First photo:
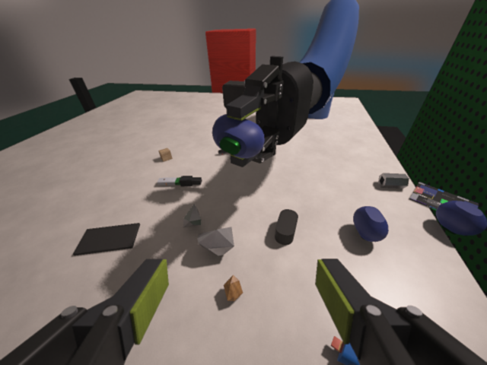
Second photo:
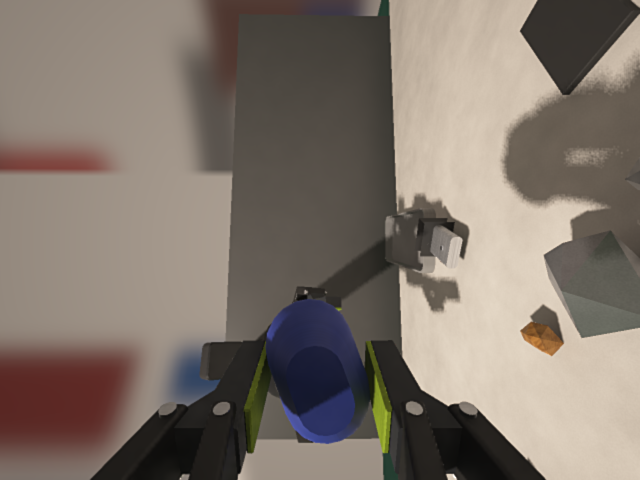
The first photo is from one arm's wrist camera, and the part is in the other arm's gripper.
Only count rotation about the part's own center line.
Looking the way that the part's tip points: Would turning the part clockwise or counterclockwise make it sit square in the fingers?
clockwise
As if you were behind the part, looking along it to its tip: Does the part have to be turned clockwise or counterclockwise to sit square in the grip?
clockwise
